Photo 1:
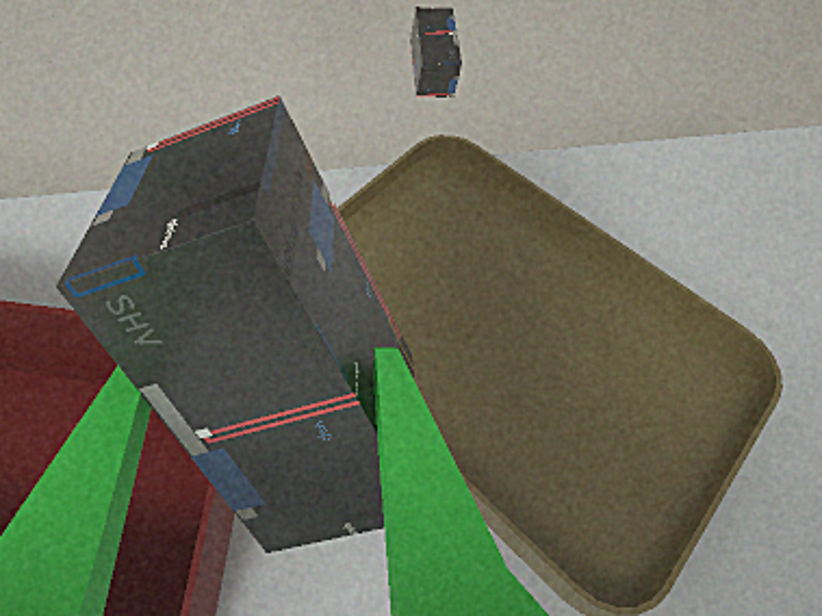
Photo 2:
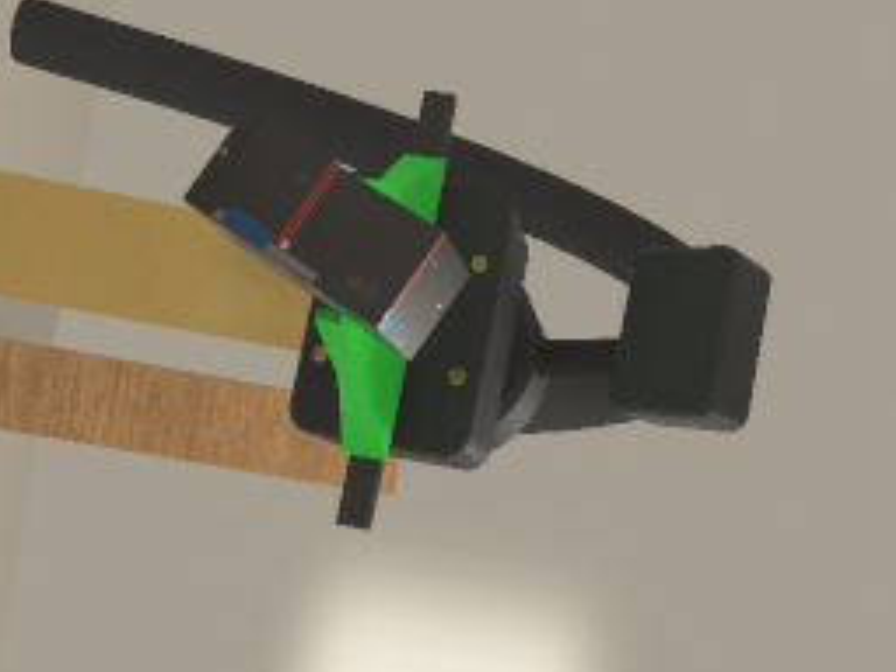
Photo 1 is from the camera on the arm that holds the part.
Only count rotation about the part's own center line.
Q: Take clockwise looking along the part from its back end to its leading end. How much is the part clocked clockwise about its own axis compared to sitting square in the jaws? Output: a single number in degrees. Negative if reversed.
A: -24
